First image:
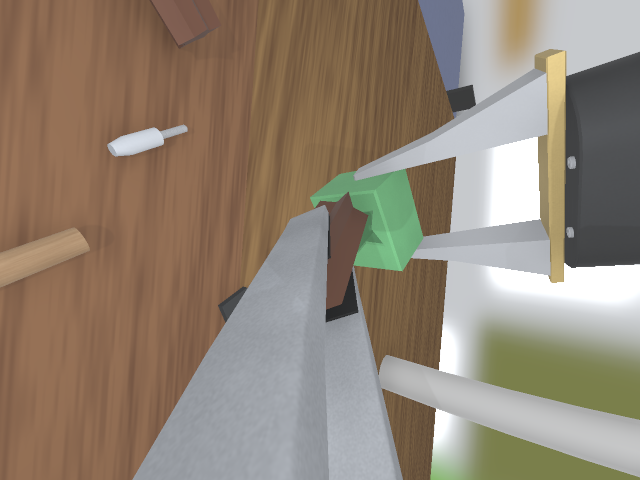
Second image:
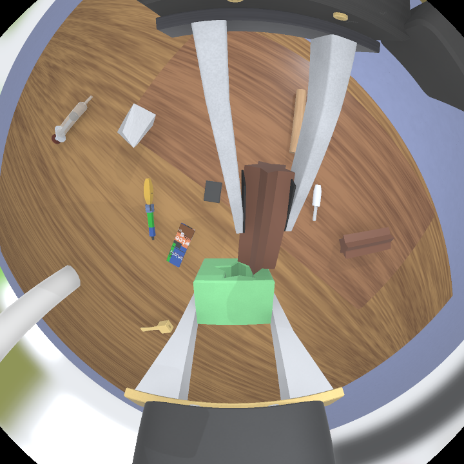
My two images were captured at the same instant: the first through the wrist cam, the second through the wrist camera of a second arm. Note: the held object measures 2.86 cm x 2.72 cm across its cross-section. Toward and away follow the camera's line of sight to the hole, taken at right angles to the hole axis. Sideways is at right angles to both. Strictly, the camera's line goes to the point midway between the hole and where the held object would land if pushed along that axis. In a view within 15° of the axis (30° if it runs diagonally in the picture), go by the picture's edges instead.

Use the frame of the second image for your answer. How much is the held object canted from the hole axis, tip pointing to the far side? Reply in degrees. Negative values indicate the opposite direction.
+23
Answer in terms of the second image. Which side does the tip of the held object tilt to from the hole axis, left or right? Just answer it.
Left
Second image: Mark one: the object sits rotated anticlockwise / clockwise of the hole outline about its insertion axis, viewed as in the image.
anticlockwise
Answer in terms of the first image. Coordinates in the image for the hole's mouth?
(355, 228)
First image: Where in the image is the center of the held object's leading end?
(342, 214)
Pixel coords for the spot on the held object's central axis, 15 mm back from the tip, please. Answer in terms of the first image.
(336, 226)
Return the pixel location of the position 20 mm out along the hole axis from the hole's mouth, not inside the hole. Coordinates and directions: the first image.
(337, 248)
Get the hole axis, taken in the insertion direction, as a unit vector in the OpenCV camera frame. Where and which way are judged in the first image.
[0.59, -0.57, 0.58]
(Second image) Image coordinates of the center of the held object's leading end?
(257, 261)
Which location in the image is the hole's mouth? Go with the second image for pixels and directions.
(239, 269)
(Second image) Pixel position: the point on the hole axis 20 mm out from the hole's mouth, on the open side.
(239, 244)
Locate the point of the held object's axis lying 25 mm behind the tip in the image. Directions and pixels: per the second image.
(261, 234)
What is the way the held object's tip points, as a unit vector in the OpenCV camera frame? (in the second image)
[-0.04, 0.83, 0.55]
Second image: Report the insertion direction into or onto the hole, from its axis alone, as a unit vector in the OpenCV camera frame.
[0.01, 0.98, 0.18]
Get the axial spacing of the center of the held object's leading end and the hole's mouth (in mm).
6.5 mm
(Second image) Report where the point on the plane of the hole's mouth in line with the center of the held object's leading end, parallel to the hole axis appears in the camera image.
(256, 269)
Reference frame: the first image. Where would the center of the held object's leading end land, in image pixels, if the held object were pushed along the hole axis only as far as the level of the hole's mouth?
(348, 209)
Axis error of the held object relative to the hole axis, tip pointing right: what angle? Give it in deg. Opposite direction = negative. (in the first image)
-10
